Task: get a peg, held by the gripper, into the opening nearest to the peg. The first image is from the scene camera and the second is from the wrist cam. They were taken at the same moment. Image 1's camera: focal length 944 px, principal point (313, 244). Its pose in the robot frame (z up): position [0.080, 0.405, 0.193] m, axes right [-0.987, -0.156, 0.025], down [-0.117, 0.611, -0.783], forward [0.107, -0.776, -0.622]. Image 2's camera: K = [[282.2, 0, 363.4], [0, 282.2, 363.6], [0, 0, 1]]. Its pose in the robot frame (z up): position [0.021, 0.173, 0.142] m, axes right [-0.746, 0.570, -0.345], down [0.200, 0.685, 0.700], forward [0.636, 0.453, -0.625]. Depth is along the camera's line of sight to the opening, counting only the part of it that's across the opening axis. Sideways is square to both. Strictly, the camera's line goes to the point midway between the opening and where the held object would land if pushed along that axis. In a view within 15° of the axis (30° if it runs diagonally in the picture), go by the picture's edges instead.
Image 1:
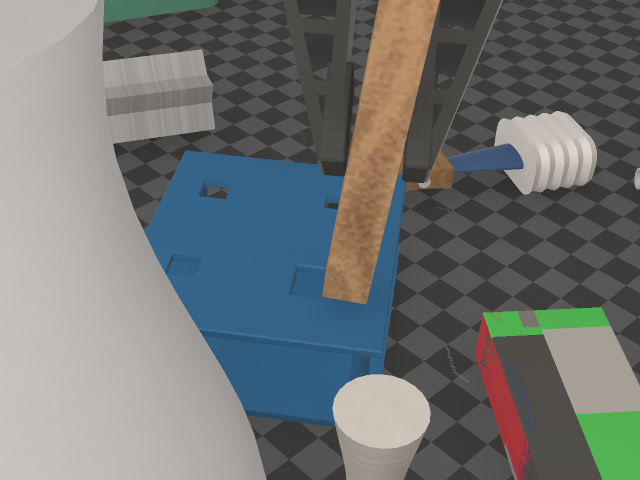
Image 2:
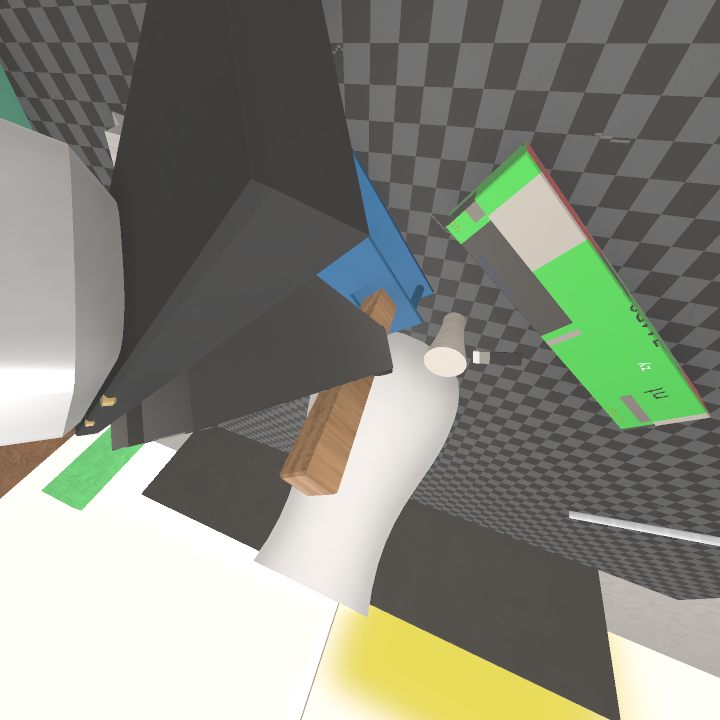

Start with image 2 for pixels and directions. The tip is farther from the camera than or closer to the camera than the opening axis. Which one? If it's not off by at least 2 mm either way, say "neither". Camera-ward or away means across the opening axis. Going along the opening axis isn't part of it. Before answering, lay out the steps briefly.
Image 2: tip at (380, 301), opening at (366, 300)
Image 1: tip at (345, 287), opening at (316, 281)
Let g be the gap along the axis, d the offset away from image 2's camera, and s the offset to the right in image 2
s ≈ 6.6 mm
In image 2 it looks -3.3 mm out along the axis: 0.64 g + 0.77 d - 0.03 s = -3.3
In image 1 it looks -1.3 mm out along the axis: 0.76 g - 0.24 d - 0.6 s = -1.3
Solving: g = 1.8 mm, d = -5.5 mm
Answer: Closer

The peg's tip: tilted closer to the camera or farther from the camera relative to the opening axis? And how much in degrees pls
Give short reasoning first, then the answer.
Tip at (380, 301)
50 mm back along its center line: (352, 373)
If it were straight, that would be at (340, 376)
The difference has a component of 7.5 px closer to the camera
At about 1.55 px/mm, that's 7.5 / 1.55 = 4.8 mm
Its rear end leans asin(4.8 / 50) = 6° that way, so its tip points farther from the camera
Answer: 6° farther

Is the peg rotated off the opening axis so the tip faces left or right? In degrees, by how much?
4° left

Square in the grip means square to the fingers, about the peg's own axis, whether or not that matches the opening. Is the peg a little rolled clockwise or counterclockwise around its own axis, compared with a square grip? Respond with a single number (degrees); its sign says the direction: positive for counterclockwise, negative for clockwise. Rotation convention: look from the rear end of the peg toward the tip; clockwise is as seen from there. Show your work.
Across its tip, its midline runs from (374, 293) to (386, 309)
Square in the fingers, that would run from (374, 293) to (386, 309)
So it's rolled about 0°
Answer: 0

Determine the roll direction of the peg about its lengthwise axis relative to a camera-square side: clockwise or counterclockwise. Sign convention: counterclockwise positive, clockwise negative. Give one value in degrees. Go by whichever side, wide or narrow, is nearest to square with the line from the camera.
-34

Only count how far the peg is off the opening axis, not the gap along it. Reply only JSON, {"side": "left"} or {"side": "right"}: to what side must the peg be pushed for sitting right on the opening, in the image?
{"side": "left"}

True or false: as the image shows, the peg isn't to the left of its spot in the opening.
True
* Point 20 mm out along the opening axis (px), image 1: (318, 221)
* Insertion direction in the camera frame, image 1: [-0.03, 0.78, 0.62]
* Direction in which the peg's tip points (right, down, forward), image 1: [-0.14, 0.76, 0.64]
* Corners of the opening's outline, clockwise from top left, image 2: (350, 295), (368, 286), (381, 306), (363, 313)
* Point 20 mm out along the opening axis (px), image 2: (351, 324)
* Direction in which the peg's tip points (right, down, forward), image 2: [0.25, -0.68, 0.69]
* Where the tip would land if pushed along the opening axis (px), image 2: (381, 299)
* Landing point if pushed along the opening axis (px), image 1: (345, 292)

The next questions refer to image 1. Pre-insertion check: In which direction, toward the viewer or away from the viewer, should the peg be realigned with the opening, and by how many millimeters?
Away from the viewer, 3.9 mm

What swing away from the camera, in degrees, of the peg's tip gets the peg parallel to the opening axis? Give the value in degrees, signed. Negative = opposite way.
-1

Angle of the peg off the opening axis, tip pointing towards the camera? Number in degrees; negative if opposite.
-1
